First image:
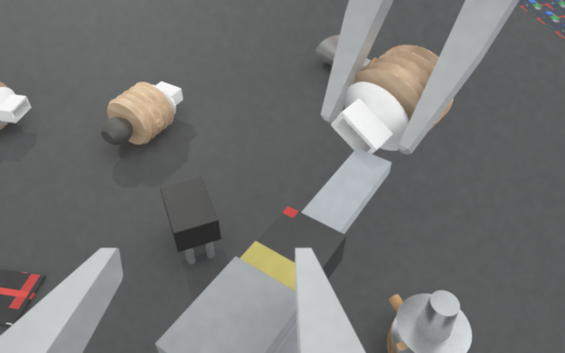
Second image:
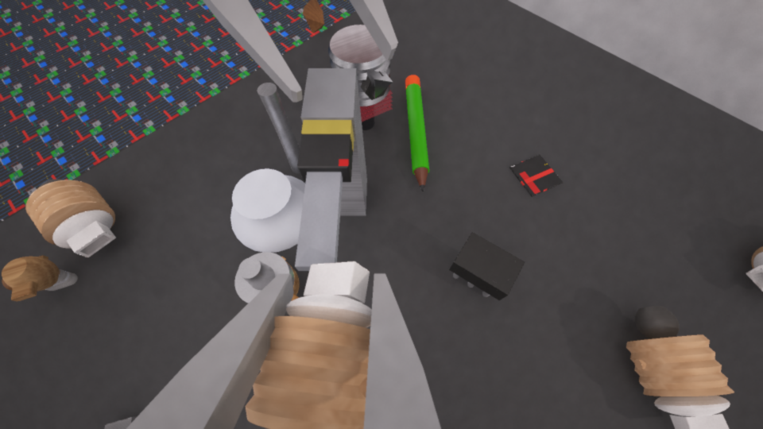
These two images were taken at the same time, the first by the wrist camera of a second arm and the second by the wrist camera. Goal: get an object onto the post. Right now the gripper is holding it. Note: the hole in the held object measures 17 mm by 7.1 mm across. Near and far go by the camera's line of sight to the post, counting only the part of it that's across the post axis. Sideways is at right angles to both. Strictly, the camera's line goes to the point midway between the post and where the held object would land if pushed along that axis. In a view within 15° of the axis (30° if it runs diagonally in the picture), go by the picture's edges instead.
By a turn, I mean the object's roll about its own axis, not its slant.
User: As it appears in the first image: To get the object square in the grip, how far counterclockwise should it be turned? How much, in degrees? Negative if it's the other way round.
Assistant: 28
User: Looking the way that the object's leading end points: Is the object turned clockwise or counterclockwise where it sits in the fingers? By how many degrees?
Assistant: counterclockwise, 28°
